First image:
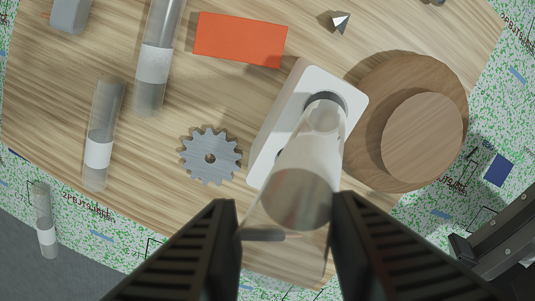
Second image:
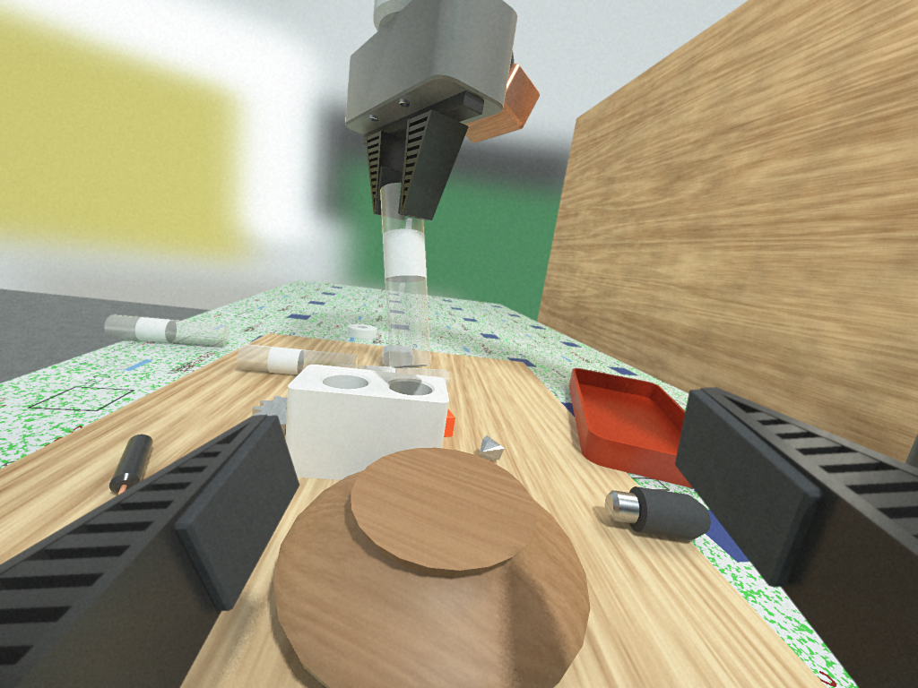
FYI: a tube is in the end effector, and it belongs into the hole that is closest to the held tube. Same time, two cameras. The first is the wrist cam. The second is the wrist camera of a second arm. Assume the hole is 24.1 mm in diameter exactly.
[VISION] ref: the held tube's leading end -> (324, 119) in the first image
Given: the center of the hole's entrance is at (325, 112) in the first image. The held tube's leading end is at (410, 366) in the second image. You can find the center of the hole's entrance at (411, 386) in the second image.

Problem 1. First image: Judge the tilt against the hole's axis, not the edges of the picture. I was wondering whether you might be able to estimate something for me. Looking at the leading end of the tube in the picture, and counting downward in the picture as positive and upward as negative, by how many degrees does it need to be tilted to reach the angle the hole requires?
+2.5°
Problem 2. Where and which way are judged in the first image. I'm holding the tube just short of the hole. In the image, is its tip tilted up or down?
Up
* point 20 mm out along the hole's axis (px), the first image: (332, 124)
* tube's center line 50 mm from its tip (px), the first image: (309, 165)
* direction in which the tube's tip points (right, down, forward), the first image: [0.28, -0.42, 0.86]
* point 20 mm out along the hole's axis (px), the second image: (415, 351)
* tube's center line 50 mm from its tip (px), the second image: (405, 276)
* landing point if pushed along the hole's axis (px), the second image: (408, 385)
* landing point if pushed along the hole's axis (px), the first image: (320, 113)
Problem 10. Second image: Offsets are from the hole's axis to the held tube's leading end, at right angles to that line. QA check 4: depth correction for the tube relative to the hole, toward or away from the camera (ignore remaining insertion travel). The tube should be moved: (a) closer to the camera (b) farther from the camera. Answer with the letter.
a
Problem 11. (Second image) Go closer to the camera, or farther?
Closer.
